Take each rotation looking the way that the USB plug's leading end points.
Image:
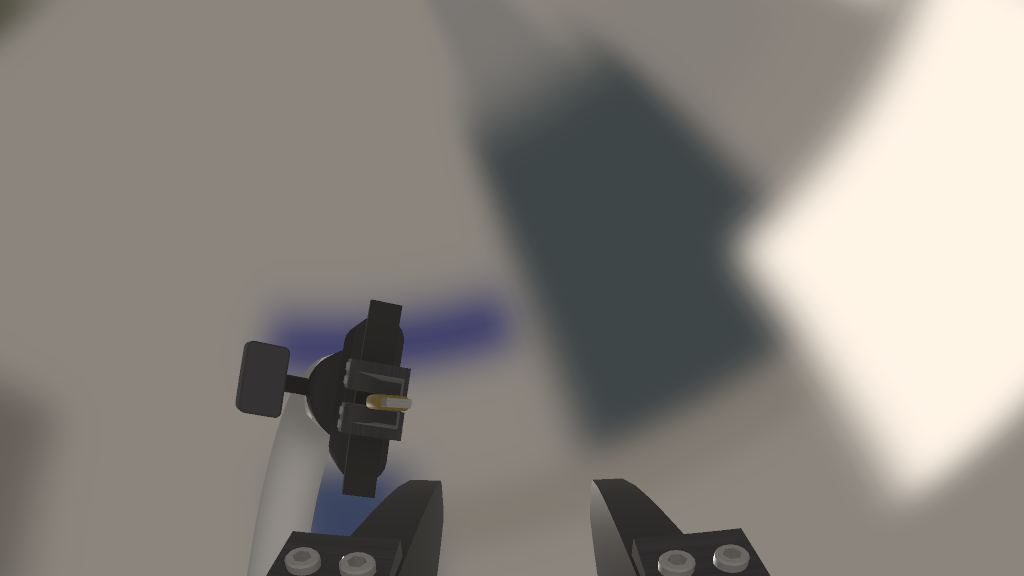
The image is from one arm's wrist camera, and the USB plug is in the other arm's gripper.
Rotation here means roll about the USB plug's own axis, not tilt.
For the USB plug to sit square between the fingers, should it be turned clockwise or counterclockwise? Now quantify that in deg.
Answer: counterclockwise, 5°
